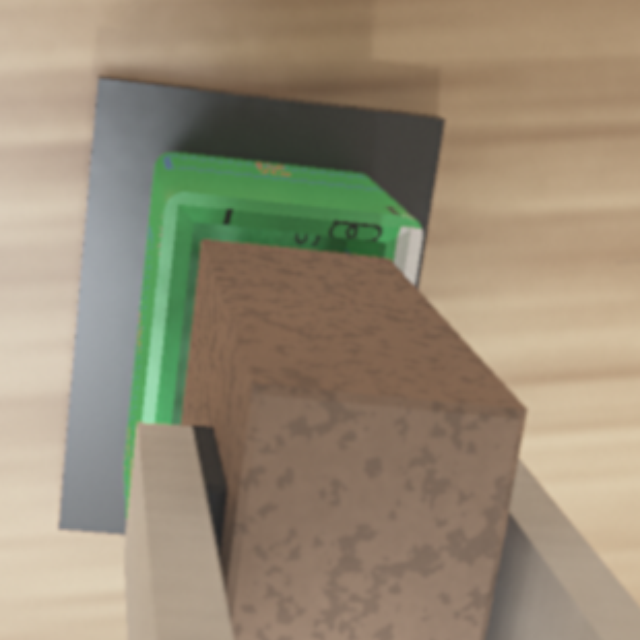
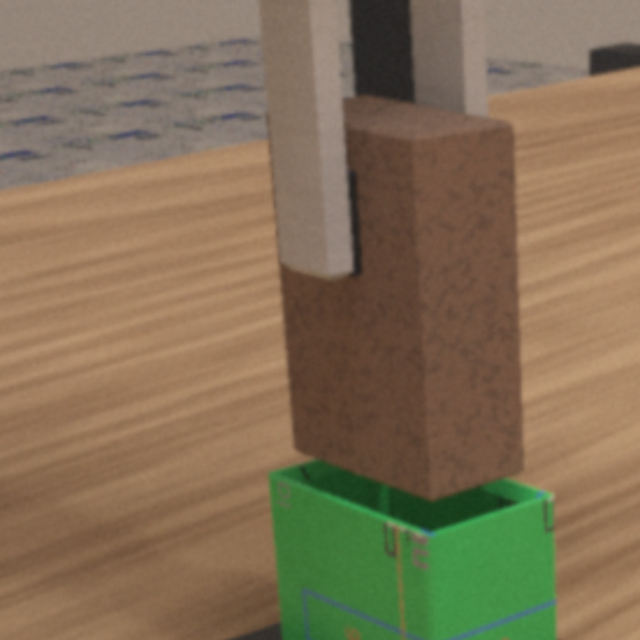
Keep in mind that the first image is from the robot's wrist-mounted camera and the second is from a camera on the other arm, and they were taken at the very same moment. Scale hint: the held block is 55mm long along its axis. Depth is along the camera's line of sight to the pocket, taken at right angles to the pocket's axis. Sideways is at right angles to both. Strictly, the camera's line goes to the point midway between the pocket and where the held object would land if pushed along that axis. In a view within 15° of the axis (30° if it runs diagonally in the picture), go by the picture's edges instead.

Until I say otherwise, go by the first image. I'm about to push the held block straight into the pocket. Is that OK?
Yes. It's lined up and straight, so slide it straight in.
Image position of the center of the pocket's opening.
(271, 400)
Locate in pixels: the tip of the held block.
(274, 410)
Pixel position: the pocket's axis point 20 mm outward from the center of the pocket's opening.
(293, 458)
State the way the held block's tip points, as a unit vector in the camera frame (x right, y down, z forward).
[-0.09, -0.33, 0.94]
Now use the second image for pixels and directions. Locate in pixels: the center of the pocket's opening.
(409, 484)
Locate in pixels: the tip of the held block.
(407, 462)
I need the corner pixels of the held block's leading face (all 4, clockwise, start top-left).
(299, 452), (386, 428), (519, 473), (431, 500)
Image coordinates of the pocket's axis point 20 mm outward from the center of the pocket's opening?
(402, 365)
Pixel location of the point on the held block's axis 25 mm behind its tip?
(399, 311)
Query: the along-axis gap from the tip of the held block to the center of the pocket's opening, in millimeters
4
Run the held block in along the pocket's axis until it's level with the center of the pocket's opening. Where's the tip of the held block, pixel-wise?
(409, 484)
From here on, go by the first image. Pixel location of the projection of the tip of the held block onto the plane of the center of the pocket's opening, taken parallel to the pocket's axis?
(271, 400)
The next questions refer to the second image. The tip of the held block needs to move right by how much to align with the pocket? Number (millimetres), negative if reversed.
0
